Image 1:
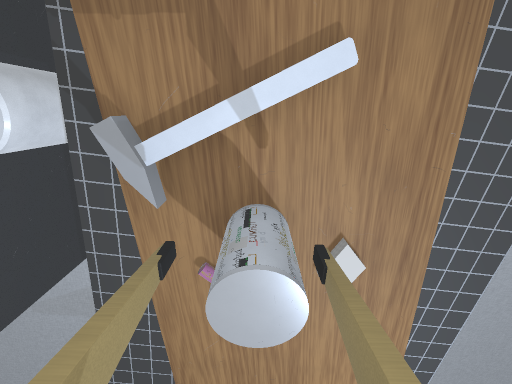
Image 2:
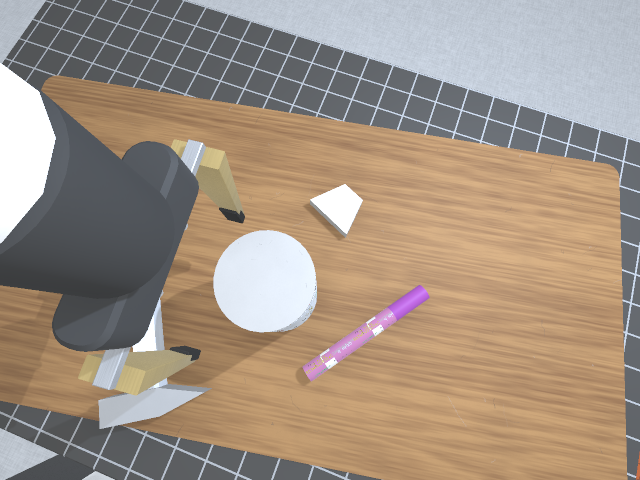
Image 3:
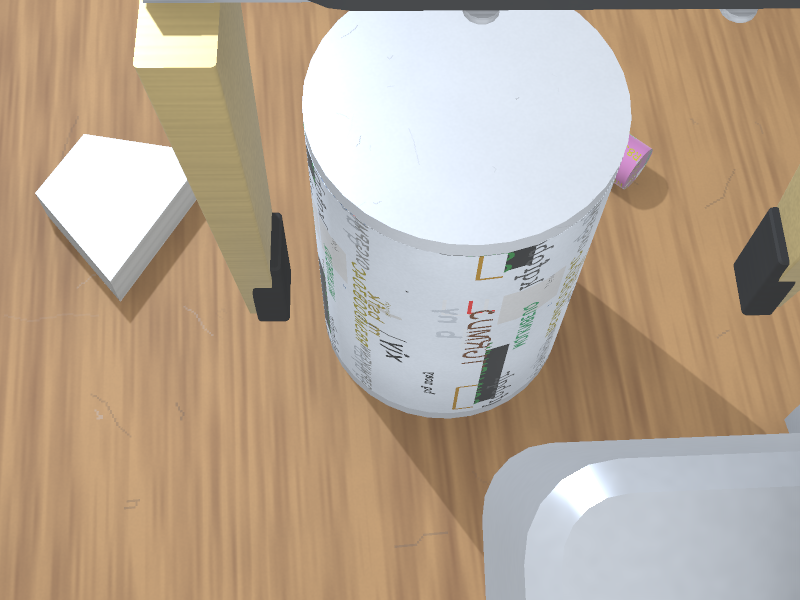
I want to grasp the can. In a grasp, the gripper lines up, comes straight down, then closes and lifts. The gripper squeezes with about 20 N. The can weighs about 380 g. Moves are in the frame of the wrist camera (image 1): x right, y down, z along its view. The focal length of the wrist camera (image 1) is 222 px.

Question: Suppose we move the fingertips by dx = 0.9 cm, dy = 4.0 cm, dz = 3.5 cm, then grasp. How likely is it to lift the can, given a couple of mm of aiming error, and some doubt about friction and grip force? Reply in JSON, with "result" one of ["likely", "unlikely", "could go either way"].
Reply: {"result": "likely"}
